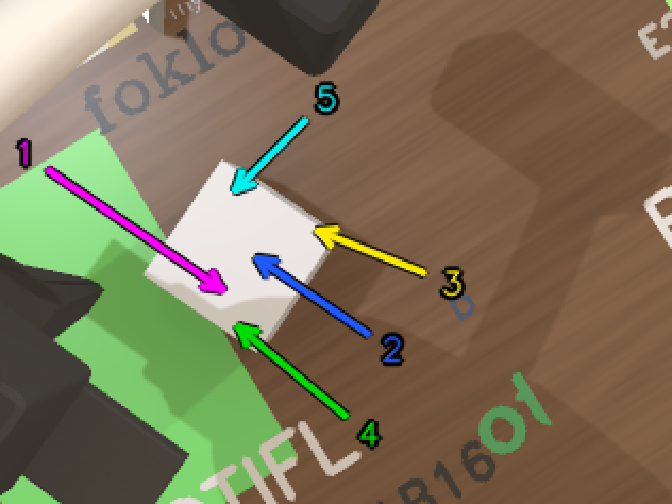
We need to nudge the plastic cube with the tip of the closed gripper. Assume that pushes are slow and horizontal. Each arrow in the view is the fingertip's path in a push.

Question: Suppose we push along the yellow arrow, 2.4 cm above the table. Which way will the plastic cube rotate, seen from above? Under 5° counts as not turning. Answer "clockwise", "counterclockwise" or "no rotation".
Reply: counterclockwise
